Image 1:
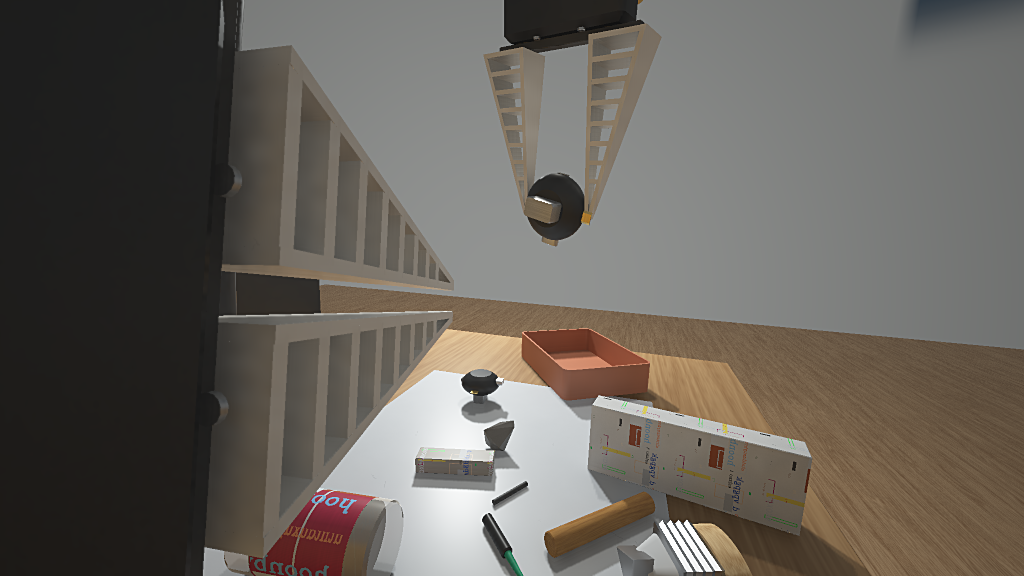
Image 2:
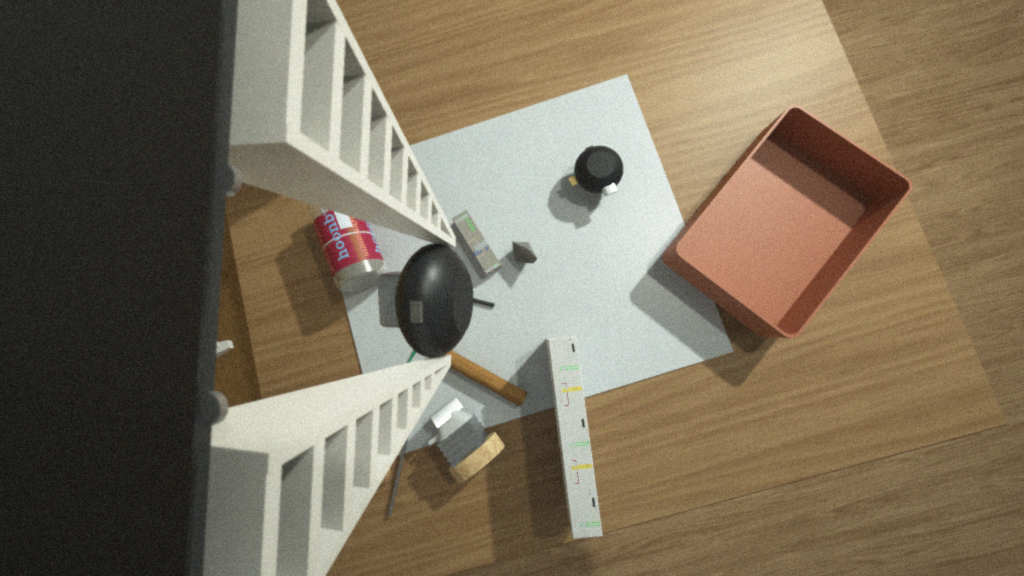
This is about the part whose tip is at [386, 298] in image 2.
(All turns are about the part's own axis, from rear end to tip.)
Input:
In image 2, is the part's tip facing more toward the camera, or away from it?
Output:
Away
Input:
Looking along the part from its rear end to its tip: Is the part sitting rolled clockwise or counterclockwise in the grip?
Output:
Counterclockwise
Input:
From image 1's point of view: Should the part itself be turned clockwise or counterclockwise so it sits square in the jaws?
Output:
Counterclockwise
